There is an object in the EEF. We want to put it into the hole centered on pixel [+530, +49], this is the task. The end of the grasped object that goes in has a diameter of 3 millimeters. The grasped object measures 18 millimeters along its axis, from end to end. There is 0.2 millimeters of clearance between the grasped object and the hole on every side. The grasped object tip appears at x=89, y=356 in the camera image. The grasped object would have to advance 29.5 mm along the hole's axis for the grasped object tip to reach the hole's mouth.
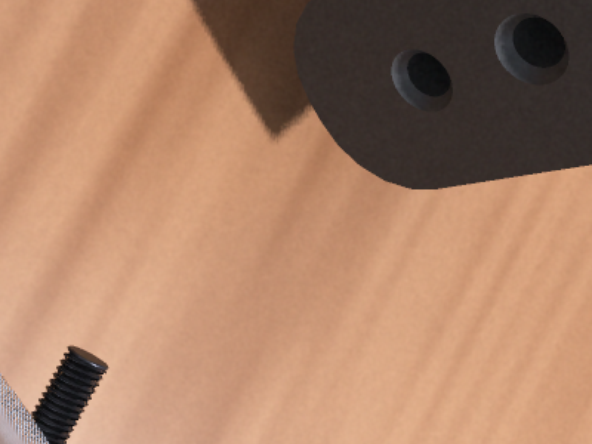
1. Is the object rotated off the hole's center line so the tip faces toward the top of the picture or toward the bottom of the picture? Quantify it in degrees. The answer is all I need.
Up, 19°
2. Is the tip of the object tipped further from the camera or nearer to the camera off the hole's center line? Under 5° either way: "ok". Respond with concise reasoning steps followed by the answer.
If it were straight, the object would be seen about 71° from end-on
It's seen about 99° from end-on
Its back end leans 99 - 71 = 28° further from the camera, so its tip points nearer to the camera
Answer: Nearer
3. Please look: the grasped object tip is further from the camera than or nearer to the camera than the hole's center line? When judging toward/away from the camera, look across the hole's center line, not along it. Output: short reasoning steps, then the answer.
Tip at x=89, y=356, hole at x=530, y=49
Gap along the axis ≈ 29.5 mm
Pushed straight in, it lands at x=402, y=83
Its miss has a component of 116.8 px further from the camera
Scale that way ≈ 11.98 px/mm
Offset = 116.8 / 11.98 = 9.7 mm
Answer: Further
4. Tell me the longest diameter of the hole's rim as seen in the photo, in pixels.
56 px
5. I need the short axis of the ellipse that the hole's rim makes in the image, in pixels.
45 px
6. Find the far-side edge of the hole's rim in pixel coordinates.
x=513, y=63
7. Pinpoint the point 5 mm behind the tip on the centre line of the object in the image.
x=51, y=423
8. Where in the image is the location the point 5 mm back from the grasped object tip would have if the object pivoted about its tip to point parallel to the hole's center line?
x=30, y=406
